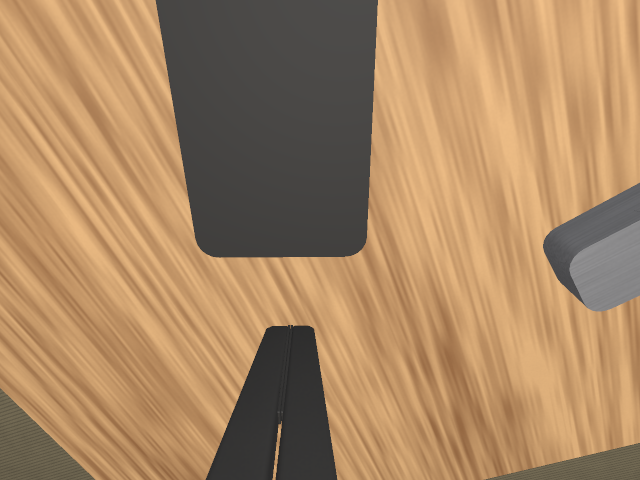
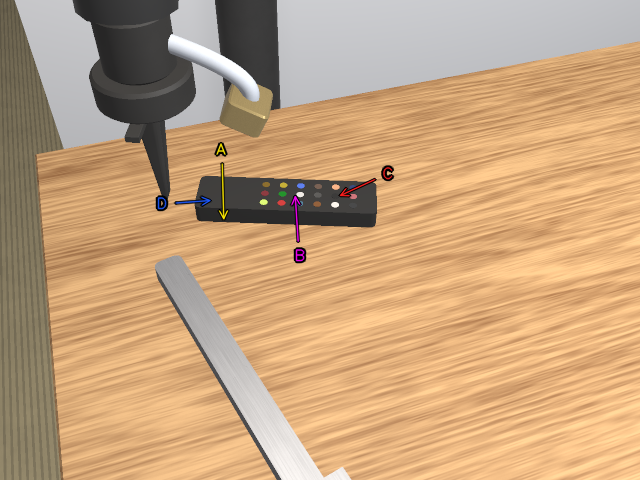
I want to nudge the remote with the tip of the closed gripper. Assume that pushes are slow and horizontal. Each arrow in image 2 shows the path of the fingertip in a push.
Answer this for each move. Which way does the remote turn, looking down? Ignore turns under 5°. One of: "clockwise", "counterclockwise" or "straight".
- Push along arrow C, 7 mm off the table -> clockwise
